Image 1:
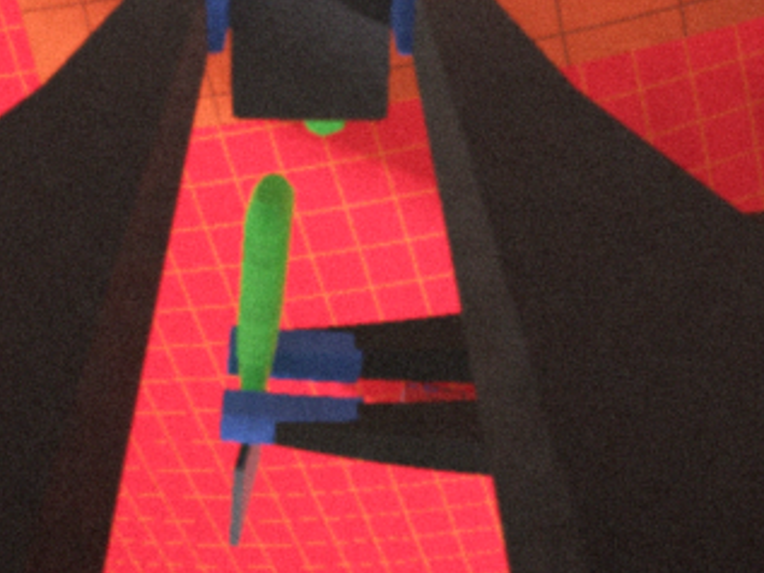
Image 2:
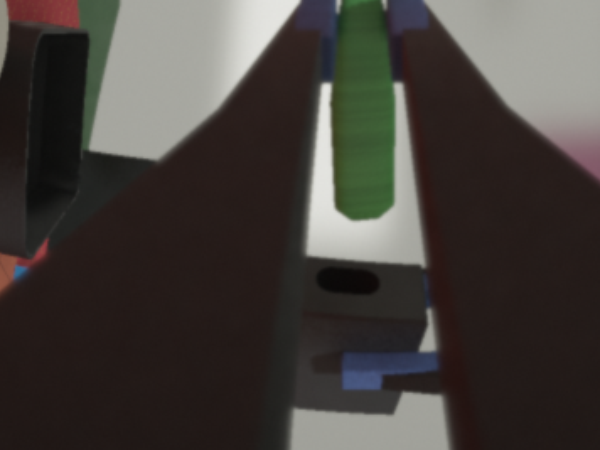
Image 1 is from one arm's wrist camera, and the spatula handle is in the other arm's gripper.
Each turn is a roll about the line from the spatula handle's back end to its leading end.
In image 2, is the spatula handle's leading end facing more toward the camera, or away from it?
away

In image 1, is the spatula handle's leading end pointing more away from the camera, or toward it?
toward

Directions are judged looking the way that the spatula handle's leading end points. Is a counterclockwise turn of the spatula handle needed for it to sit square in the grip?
no
